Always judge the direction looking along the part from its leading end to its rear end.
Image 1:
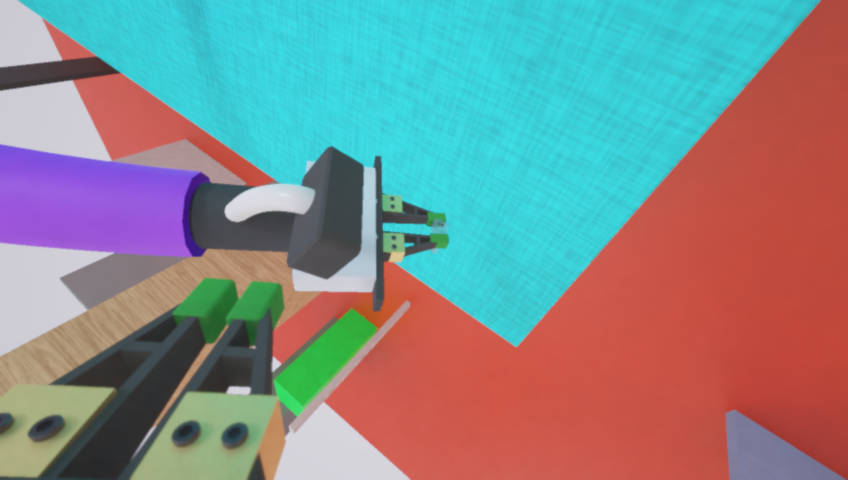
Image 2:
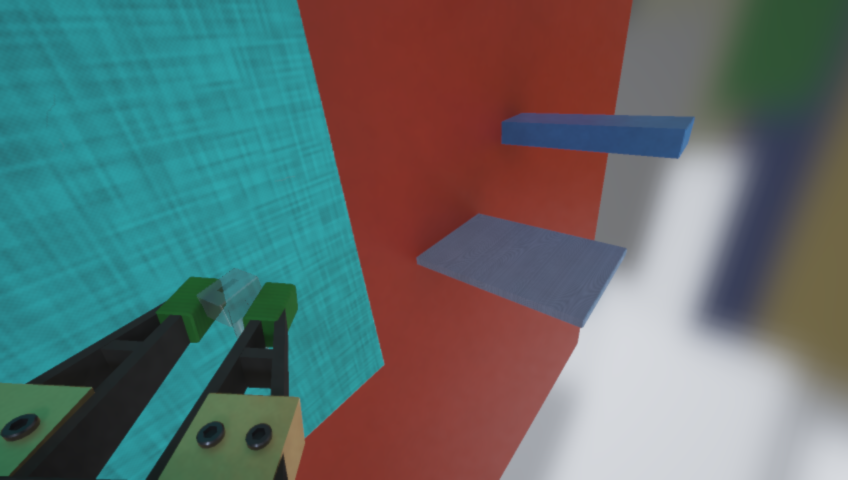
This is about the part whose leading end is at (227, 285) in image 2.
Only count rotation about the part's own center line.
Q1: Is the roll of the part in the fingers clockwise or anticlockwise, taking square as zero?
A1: Clockwise
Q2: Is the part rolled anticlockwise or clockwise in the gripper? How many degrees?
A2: Clockwise, 25°
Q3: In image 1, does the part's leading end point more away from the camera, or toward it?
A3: Toward
